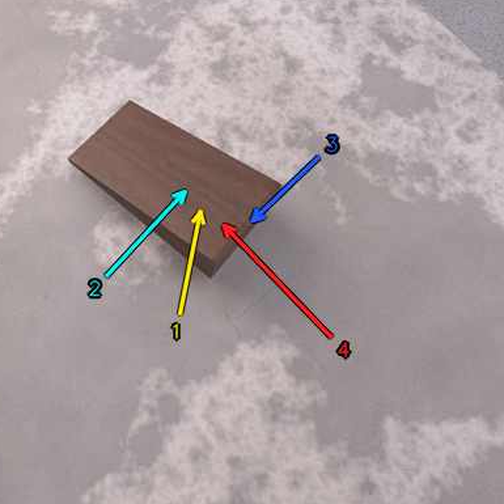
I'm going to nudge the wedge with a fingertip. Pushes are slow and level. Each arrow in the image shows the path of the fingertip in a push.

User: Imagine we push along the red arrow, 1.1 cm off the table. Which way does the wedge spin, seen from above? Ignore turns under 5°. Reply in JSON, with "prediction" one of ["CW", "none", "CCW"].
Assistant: {"prediction": "none"}
